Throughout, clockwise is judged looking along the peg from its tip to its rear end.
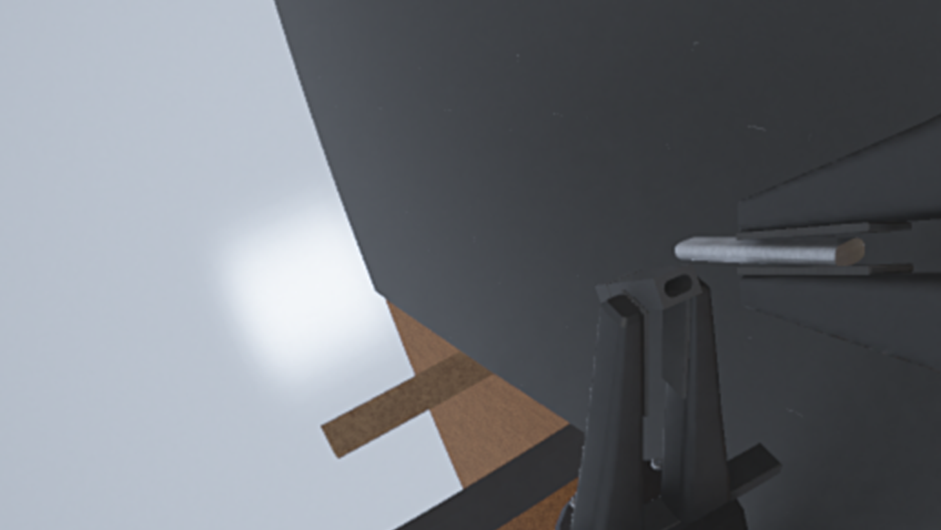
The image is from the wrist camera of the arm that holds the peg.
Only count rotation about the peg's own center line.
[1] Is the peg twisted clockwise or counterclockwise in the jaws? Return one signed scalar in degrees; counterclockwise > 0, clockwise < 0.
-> -17
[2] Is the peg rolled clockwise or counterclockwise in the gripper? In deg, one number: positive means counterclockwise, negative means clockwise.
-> -17
